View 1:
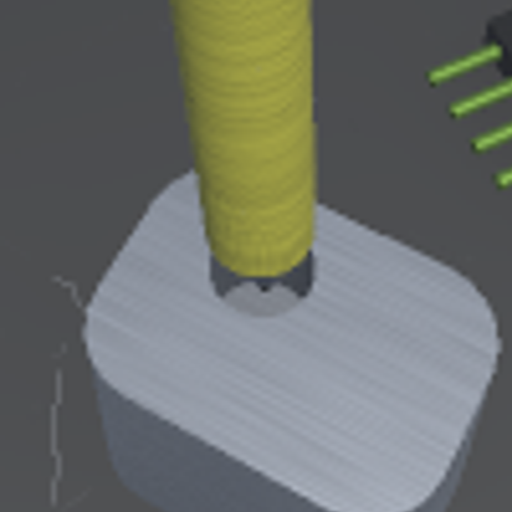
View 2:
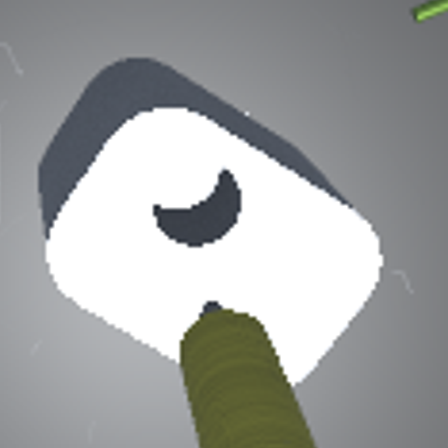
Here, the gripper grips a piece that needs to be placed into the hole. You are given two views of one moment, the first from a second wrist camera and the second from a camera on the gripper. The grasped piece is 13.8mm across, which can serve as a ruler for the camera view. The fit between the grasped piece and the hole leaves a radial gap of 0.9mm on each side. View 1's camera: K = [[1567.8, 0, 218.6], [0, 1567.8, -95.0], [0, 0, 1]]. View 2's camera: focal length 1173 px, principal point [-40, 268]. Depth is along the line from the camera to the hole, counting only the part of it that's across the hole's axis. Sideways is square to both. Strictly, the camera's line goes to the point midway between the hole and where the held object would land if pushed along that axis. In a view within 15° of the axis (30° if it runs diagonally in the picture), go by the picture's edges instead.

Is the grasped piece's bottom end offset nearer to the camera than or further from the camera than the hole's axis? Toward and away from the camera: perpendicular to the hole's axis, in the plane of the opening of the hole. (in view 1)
nearer
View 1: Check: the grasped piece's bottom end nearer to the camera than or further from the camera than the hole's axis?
nearer
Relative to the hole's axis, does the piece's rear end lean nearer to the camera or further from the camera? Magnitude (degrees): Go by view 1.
nearer, 0.8°
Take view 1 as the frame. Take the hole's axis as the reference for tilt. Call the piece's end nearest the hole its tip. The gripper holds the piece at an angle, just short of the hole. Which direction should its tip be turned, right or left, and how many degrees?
Left, 2.5 degrees
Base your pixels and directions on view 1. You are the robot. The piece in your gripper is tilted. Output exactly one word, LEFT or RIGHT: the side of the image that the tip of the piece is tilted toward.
RIGHT
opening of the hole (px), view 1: [262, 267]
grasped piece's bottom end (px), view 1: [265, 286]
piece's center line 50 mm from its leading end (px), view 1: [248, 92]
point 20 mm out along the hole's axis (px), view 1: [263, 202]
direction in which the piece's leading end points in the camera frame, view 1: [0.06, 0.61, 0.79]
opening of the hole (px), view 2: [197, 204]
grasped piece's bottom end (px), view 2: [209, 302]
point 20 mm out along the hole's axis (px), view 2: [218, 244]
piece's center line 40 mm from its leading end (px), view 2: [249, 425]
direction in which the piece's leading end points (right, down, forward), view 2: [0.07, -0.37, 0.93]
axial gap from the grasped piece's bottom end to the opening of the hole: 17.2 mm
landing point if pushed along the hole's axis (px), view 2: [192, 264]
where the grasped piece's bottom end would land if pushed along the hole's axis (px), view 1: [264, 339]
